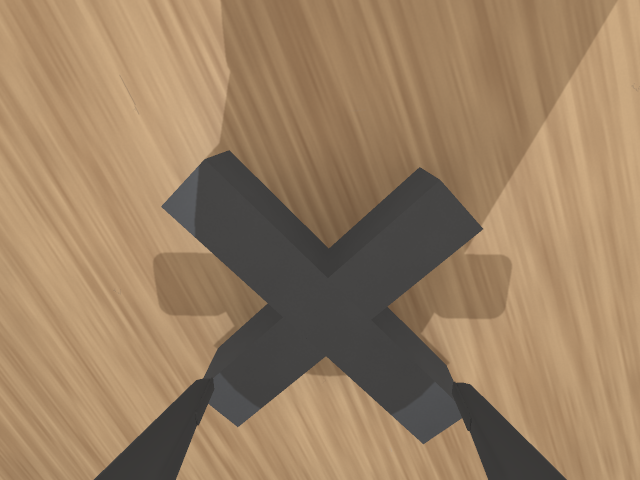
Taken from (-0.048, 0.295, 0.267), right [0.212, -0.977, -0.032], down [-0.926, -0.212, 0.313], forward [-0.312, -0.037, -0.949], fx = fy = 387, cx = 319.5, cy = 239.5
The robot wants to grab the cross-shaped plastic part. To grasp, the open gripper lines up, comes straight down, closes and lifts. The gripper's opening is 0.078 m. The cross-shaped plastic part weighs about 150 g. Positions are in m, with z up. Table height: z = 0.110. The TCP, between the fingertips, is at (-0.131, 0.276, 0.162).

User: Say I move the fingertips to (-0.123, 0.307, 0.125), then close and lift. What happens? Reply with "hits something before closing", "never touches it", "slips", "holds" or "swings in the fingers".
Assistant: hits something before closing

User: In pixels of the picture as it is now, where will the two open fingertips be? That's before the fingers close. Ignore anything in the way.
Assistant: (169, 294) and (359, 296)

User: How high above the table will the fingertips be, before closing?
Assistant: 0.015 m
